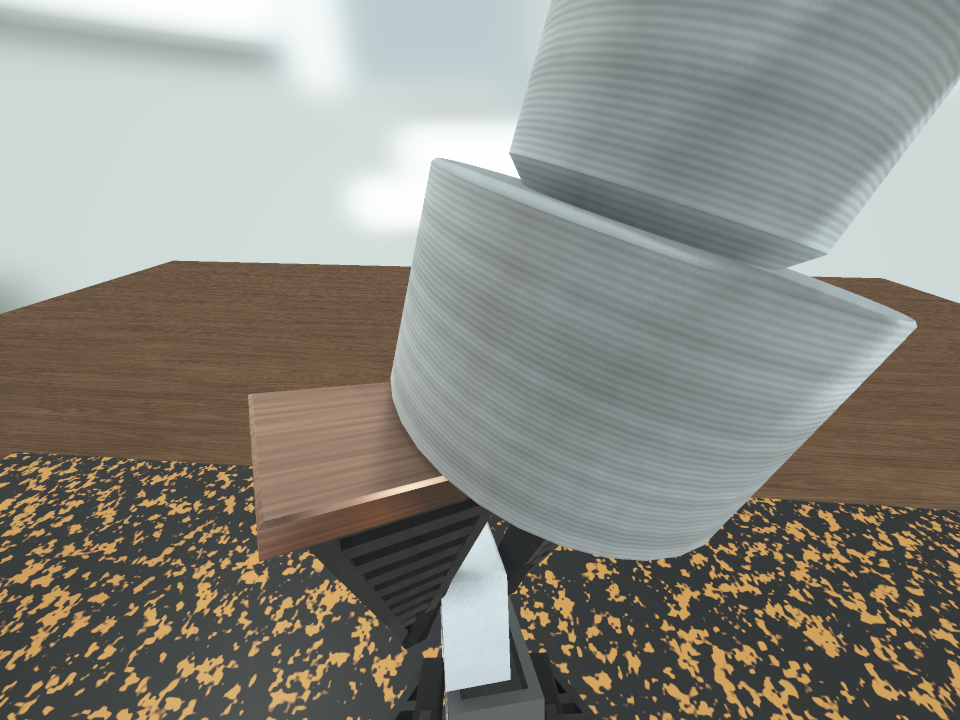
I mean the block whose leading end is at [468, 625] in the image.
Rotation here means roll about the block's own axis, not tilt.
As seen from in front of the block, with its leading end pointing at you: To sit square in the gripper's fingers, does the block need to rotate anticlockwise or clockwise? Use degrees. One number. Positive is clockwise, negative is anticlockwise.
24.8
